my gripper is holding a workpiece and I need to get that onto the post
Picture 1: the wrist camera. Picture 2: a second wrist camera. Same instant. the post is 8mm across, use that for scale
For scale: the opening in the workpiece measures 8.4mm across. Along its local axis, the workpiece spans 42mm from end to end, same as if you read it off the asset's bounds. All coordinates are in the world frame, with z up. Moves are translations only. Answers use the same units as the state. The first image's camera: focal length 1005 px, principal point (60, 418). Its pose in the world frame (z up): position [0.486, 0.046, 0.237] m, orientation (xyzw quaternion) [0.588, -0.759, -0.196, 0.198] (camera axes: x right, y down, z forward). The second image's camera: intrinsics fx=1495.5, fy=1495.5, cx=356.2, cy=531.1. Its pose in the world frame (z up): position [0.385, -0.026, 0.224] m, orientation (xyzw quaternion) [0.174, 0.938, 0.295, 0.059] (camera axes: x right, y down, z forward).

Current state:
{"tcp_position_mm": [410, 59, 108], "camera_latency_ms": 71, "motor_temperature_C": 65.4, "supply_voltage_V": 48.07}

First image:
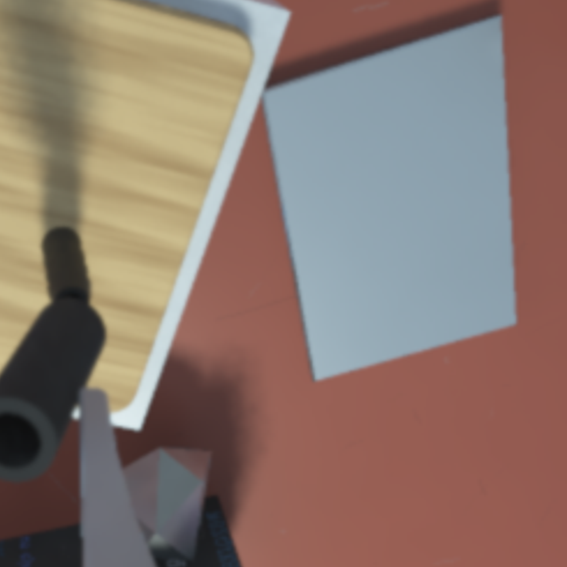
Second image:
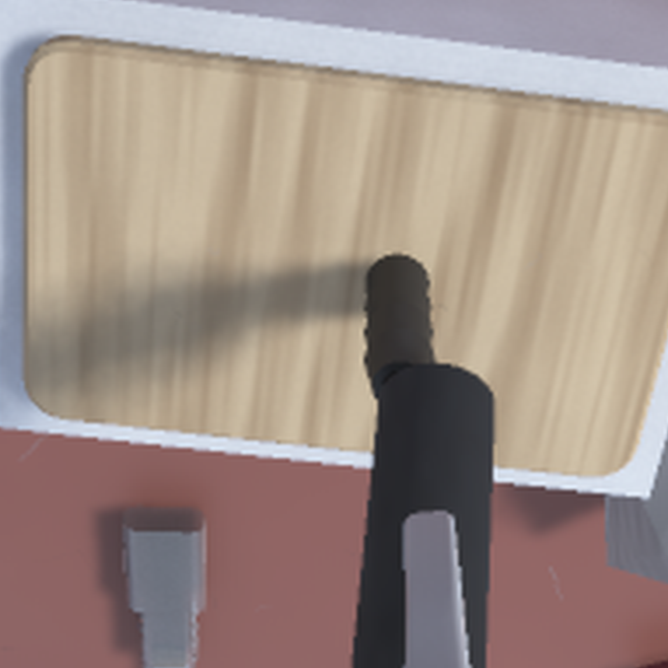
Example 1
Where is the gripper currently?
[410, 59, 108]
